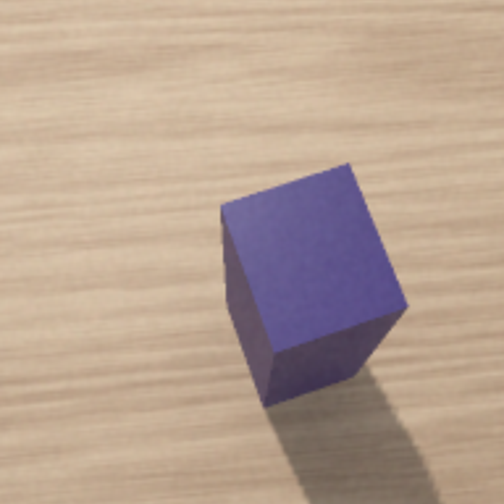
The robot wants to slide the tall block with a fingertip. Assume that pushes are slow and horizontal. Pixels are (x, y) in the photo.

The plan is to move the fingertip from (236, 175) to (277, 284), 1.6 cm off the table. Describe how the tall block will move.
It slides along with almost no turn.
